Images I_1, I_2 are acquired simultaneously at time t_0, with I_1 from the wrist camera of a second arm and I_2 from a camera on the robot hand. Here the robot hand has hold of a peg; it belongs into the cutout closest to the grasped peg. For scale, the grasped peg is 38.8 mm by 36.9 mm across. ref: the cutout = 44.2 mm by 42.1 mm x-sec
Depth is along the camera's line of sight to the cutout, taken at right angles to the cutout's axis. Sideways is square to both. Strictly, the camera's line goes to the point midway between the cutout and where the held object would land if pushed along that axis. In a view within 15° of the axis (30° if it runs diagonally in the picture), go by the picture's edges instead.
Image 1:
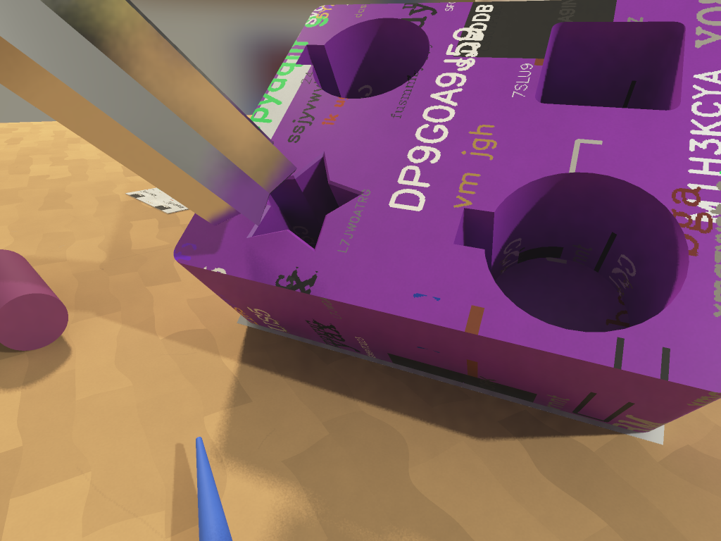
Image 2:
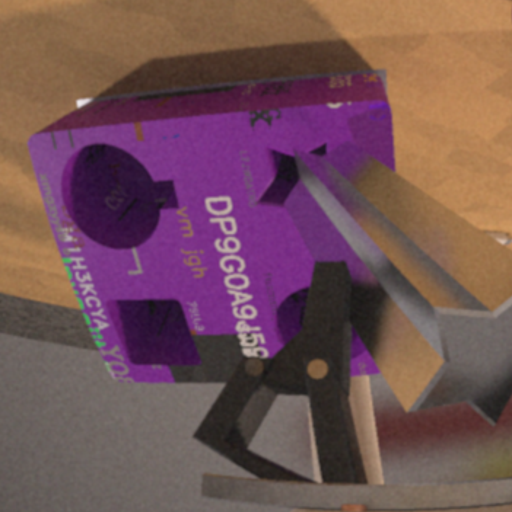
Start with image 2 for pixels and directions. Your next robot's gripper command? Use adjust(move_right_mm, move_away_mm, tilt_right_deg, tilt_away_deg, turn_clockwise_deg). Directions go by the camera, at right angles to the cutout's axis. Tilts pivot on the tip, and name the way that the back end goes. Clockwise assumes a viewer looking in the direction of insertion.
adjust(-10.1, 8.7, -14, 10, 0)
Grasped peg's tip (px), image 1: (254, 187)
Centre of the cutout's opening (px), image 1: (300, 200)
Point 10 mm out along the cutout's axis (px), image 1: (291, 184)
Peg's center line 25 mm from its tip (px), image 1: (201, 143)
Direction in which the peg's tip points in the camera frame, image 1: [0.50, 0.42, 0.75]
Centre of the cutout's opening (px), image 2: (301, 184)
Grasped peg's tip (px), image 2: (324, 181)
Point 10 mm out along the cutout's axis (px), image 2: (299, 193)
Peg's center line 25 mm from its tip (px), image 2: (340, 198)
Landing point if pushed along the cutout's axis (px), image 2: (326, 170)
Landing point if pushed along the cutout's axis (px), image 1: (268, 208)
